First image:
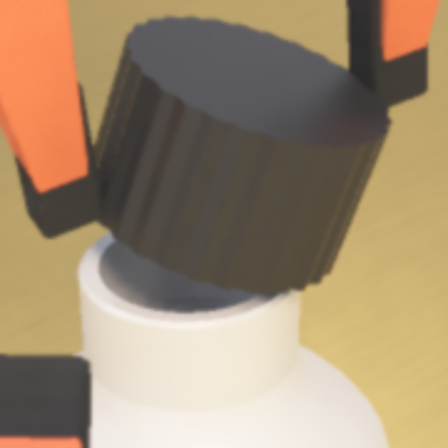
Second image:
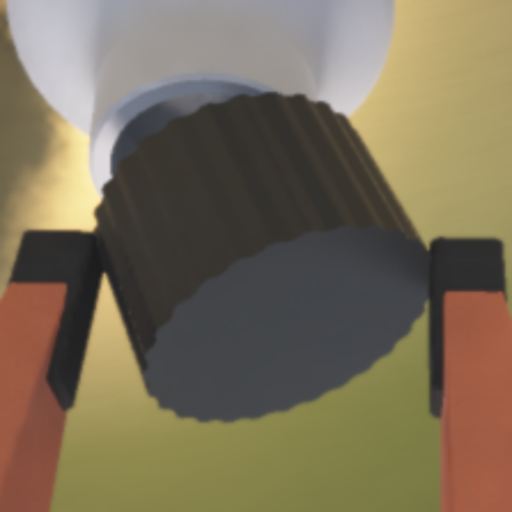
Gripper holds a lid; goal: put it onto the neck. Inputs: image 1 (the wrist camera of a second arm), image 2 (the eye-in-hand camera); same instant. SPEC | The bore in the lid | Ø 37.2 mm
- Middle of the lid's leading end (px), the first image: (209, 219)
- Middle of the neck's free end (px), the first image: (189, 263)
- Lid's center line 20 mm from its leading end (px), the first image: (249, 106)
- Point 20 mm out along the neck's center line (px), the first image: (186, 150)
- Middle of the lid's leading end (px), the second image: (234, 200)
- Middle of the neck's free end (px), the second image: (208, 169)
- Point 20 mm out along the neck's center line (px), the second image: (209, 267)
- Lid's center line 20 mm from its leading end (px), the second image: (283, 304)
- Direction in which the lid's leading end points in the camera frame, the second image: [-0.41, -0.73, 0.54]
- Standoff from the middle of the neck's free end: 7.1 mm
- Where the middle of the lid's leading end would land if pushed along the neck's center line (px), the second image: (233, 168)
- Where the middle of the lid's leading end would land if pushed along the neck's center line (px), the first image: (210, 258)
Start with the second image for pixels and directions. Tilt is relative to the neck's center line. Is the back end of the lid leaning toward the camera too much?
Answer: No
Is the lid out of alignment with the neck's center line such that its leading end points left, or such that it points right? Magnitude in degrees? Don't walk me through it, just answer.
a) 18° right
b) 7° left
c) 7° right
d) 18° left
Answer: d
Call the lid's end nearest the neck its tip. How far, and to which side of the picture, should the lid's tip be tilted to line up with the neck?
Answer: 18° to the right
